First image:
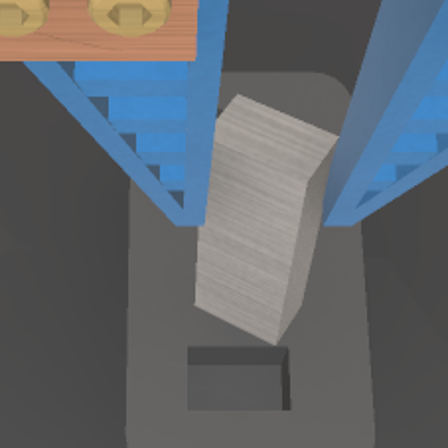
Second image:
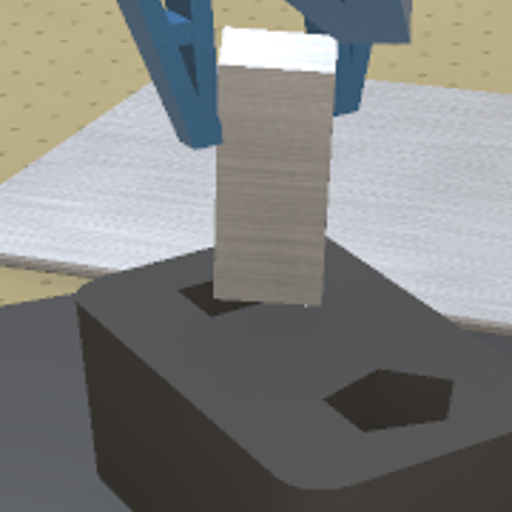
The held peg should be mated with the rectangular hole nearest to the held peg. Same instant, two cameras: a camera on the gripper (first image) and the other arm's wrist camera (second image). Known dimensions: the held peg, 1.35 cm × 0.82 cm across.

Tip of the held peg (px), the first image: (248, 305)
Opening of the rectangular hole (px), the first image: (238, 378)
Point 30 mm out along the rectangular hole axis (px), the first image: (255, 309)
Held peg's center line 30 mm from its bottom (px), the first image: (267, 164)
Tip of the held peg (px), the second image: (269, 282)
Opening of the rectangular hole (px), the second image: (246, 288)
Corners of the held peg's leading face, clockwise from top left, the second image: (218, 259), (324, 266), (321, 306), (213, 298)
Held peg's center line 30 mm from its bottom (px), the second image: (277, 82)
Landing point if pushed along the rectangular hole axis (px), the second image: (272, 317)
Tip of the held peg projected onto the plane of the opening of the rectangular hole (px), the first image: (245, 316)

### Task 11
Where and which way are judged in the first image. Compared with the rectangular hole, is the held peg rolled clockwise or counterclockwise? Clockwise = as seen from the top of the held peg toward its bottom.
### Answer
Clockwise

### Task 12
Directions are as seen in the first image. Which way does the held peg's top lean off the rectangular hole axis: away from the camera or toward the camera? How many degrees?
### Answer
Away, 14°

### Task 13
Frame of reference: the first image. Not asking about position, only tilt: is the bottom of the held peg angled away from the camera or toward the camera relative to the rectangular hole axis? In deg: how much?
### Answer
Toward, 14°

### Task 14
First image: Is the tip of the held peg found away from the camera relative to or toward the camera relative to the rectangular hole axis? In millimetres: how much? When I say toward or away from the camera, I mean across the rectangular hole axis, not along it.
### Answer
Away, 9.8 mm

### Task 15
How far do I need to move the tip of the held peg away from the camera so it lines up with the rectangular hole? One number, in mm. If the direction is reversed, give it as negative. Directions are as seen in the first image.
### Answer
-9.8

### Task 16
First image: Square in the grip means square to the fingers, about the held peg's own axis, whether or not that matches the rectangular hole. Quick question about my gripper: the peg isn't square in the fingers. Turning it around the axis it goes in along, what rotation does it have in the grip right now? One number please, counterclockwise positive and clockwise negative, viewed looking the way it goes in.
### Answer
-31°

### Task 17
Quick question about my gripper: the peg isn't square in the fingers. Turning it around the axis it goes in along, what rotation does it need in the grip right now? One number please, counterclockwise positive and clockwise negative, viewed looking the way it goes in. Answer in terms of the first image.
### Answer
31°

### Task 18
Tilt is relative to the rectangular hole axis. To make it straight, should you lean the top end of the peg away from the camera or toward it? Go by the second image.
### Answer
away

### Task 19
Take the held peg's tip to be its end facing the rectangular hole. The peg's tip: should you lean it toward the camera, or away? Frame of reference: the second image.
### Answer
toward

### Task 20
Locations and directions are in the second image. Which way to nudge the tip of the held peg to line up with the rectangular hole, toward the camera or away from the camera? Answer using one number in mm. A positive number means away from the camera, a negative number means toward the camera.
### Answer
9.4

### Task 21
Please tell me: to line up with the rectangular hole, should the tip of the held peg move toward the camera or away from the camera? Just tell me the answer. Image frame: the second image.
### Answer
Away
